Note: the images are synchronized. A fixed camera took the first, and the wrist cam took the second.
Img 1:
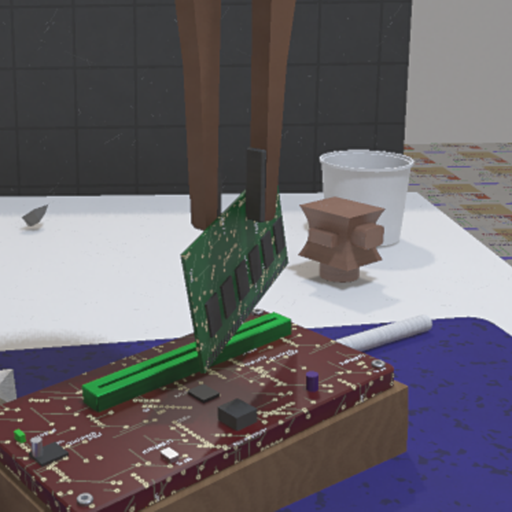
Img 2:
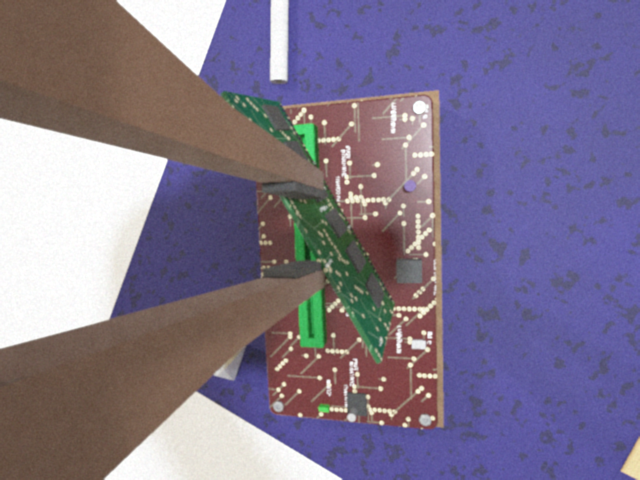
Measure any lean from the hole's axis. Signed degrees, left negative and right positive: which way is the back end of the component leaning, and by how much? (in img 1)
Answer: -5.8°

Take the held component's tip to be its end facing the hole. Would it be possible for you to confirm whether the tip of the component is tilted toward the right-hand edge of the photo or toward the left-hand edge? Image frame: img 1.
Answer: It is tilted toward the right-hand edge.

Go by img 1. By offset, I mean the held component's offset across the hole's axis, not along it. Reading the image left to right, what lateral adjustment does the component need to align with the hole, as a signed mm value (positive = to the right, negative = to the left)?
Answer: -23.3 mm

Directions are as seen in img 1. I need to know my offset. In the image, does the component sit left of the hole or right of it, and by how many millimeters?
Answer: Right of it, 23.3 mm

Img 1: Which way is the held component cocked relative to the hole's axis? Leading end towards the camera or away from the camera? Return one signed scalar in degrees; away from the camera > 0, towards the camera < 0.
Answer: 3.5

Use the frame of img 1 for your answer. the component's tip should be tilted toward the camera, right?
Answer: yes

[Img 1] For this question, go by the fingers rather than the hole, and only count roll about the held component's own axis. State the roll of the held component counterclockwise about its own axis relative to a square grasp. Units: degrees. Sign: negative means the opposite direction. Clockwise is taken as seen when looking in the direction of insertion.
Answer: 27.1

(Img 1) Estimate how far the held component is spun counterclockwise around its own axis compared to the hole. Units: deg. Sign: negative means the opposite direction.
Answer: 26.7

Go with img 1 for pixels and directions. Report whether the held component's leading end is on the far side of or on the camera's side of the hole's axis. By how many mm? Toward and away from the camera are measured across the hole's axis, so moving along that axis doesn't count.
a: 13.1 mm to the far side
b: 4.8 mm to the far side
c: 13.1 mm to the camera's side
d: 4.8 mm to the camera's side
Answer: d

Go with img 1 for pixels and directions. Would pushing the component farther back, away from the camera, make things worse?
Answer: No
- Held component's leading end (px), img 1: (249, 313)
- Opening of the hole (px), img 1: (192, 350)
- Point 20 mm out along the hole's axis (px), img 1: (190, 304)
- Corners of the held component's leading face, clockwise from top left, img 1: (283, 265), (287, 265), (207, 370), (203, 370)
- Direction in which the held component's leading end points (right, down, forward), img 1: [0.18, 0.93, 0.31]
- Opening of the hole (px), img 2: (306, 239)
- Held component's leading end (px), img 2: (337, 205)
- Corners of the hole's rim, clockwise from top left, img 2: (299, 138), (304, 137), (313, 335), (308, 335)
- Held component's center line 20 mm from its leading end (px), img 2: (324, 214)
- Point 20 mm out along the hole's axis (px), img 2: (292, 245)
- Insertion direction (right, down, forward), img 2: [0.26, -0.12, 0.96]
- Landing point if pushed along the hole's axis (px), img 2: (345, 203)
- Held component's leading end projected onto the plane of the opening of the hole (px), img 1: (250, 353)

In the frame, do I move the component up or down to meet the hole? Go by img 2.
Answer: down

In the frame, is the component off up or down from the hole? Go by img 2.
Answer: up
